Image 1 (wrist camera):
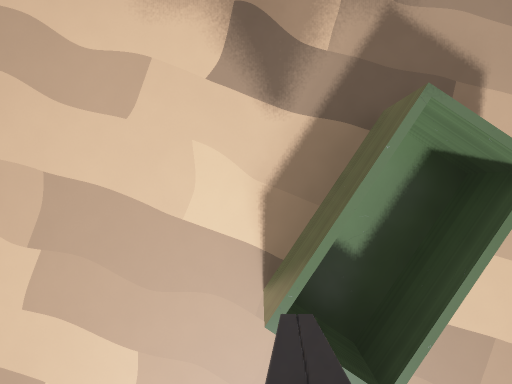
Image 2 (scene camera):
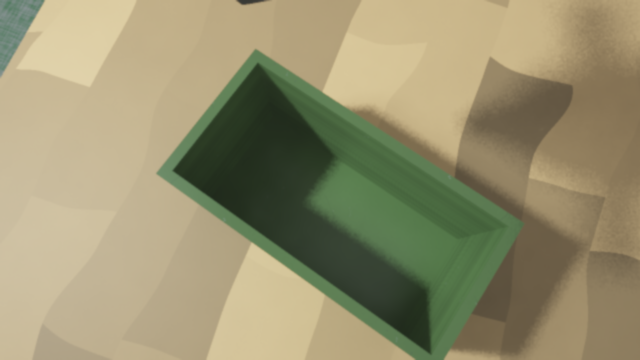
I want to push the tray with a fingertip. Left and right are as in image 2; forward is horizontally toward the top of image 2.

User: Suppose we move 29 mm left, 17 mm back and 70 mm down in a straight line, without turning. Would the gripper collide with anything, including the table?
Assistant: Yes.
